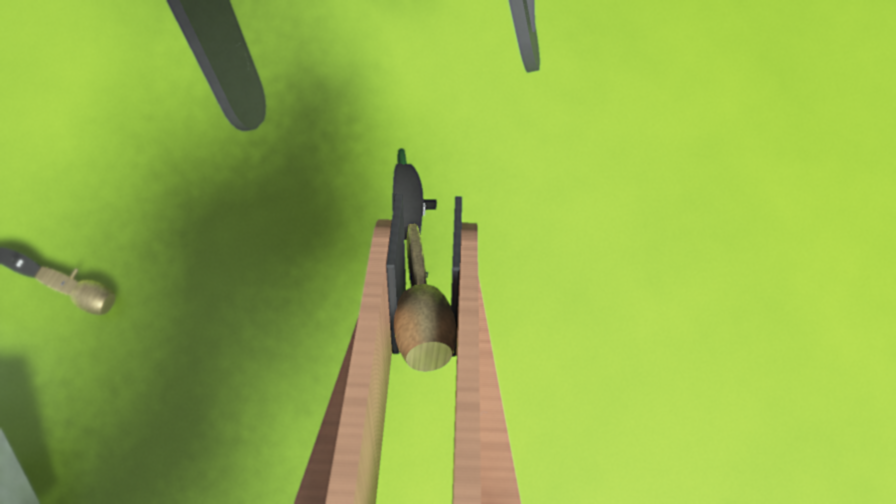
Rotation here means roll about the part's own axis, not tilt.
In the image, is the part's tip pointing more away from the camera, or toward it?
away
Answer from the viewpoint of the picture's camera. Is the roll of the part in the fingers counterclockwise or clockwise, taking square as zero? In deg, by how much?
clockwise, 5 degrees
